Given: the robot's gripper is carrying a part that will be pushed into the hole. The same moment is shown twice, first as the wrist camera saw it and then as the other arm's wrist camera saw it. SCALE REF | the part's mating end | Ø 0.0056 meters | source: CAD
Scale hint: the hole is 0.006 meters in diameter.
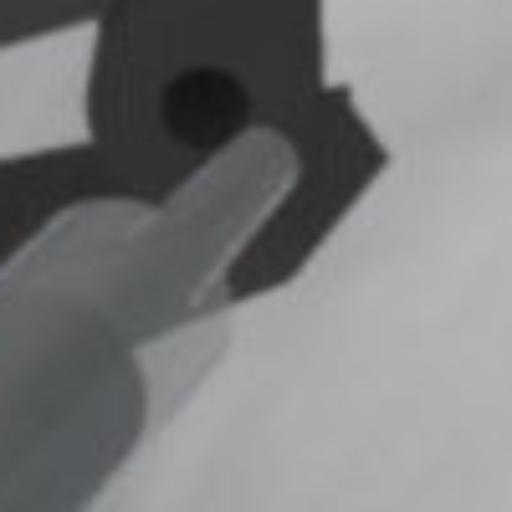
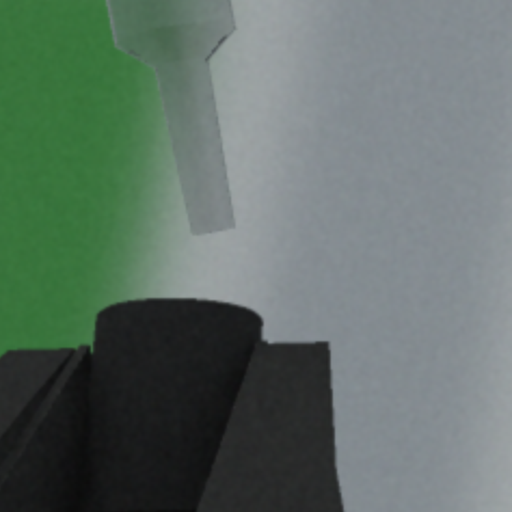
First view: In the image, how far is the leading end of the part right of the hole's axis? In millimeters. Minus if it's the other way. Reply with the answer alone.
4.0

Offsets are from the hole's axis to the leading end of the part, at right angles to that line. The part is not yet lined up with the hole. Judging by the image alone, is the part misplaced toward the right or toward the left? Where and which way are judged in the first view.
Toward the right

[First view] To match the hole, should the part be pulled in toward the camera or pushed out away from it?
Pushed out

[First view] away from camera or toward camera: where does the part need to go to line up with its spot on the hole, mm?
away from camera, 0.7 mm

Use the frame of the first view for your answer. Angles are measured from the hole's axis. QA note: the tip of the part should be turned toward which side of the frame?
Left

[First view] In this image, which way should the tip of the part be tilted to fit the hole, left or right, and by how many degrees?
Left, 20 degrees

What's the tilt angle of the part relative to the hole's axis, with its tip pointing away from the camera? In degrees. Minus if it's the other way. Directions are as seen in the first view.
-2

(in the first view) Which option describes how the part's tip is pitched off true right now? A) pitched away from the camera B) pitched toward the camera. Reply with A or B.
B
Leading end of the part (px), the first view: [265, 160]
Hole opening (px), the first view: [205, 109]
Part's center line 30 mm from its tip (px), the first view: [64, 369]
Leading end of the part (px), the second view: [213, 231]
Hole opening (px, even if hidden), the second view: [181, 316]
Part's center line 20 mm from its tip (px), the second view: [178, 48]
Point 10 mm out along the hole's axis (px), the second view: [188, 220]
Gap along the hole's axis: 9.9 mm
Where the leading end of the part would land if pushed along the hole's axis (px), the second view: [207, 323]
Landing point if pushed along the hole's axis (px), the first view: [266, 102]

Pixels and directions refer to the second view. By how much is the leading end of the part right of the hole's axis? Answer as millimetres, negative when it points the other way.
2.6

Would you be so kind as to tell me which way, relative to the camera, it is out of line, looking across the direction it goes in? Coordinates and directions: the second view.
Away from the camera
